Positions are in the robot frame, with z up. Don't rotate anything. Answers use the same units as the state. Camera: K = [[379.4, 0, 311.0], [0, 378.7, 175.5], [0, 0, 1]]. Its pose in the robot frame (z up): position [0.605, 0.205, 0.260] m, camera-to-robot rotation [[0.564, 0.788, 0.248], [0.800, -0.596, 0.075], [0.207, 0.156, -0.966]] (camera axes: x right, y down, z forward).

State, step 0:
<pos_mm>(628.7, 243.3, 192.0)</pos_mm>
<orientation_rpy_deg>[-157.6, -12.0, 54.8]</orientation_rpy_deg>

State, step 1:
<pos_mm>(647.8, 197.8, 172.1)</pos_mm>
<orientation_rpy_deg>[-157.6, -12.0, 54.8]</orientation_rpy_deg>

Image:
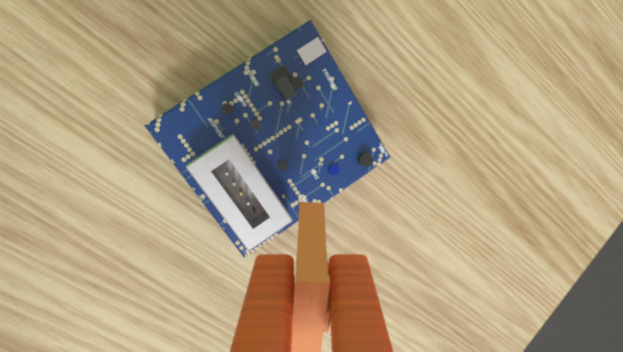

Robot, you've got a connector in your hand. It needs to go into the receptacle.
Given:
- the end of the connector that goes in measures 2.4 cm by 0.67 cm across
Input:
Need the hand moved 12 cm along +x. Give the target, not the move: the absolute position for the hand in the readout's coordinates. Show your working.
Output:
Now at (647.8, 197.8, 172.1)
Move by (120.0, 0.0, 0.0)
x: 647.8 + 120.0 = 767.8
y: 197.8 + 0.0 = 197.8
z: 172.1 + 0.0 = 172.1
=> (767.8, 197.8, 172.1)
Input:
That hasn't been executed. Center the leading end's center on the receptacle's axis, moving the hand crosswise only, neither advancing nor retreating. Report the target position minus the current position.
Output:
(-17.1, -10.6, 0.0)
